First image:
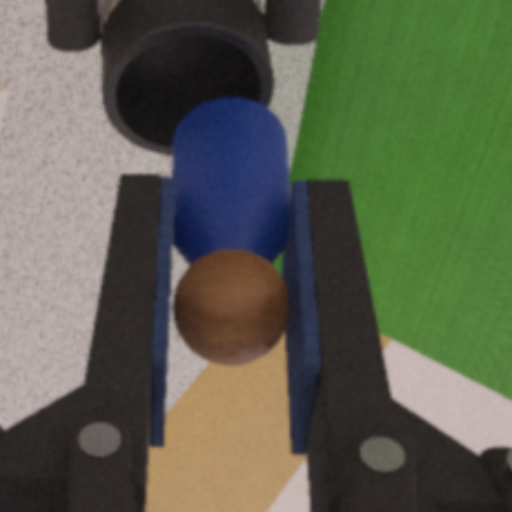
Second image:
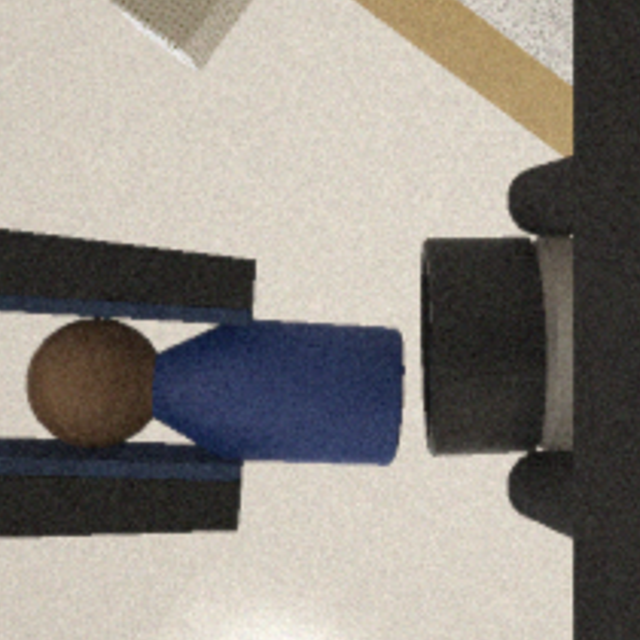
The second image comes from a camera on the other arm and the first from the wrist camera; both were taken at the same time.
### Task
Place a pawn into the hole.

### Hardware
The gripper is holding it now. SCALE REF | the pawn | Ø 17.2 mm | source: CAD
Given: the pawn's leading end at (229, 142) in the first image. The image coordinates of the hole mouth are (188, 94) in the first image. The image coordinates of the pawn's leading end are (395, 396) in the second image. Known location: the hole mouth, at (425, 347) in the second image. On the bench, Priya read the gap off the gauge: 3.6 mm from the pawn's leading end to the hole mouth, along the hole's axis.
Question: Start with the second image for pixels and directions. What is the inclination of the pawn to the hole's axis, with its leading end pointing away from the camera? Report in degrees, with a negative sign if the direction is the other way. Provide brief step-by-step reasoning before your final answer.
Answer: If it were straight, the pawn would be seen about 88° from end-on
It's seen about 83° from end-on
Its tail end leans 88 - 83 = 5° closer to the camera, so its leading end points farther from the camera
=> 5

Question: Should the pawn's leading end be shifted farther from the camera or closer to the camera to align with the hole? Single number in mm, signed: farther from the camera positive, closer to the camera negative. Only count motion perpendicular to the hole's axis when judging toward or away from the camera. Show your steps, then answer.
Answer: The second image: leading end at (395, 396), hole at (425, 347)
The first image: leading end at (229, 142), hole at (188, 94)
Let g be the gap along the axis, d the offset away from the second image's camera, and s the offset downward in the second image
s ≈ 5.9 mm
In the second image it looks 3.9 mm out along the axis: 1.0 g + 0.05 d = 3.9
In the first image it looks 7.9 mm out along the axis: 0.65 g + 0.76 d + 0.03 s = 7.9
Solving: g = 3.5 mm, d = 7.1 mm
=> -7.1

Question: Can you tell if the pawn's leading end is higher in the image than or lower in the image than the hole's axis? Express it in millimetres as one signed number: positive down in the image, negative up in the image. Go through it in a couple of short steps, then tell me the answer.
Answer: Leading end at (395, 396), hole at (425, 347)
Gap along the axis ≈ 3.6 mm
Pushed straight in, it lands at (424, 395)
Its miss has a component of 48.2 px down in the image
Scale that way ≈ 8.19 px/mm
Offset = 48.2 / 8.19 = 5.9 mm
=> 5.9

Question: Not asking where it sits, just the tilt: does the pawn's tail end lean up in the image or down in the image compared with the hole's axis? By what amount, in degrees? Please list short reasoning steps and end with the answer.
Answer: Leading end at (395, 396)
30 mm back along its center line: (144, 384)
If it were straight, that would be at (147, 405)
The difference has a component of 20.7 px up in the image
At about 8.34 px/mm, that's 20.7 / 8.34 = 2.5 mm
Its tail end leans asin(2.5 / 30) = 5° that way, so its leading end points down in the image
=> Up, 5 degrees
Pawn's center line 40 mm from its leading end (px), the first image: (231, 333)
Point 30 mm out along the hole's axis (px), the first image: (202, 241)
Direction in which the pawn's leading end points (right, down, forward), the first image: [0.09, -0.72, 0.69]
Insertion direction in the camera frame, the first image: [0.00, -0.78, 0.63]
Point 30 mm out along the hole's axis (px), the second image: (166, 354)
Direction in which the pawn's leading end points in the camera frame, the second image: [0.97, 0.06, 0.22]
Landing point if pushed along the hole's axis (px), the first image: (227, 126)

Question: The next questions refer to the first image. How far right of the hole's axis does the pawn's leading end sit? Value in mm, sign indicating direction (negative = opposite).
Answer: 5.4

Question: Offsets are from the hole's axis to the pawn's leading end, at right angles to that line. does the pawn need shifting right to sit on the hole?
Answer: no

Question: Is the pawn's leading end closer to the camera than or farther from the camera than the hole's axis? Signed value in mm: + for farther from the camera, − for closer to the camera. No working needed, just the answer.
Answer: 7.5
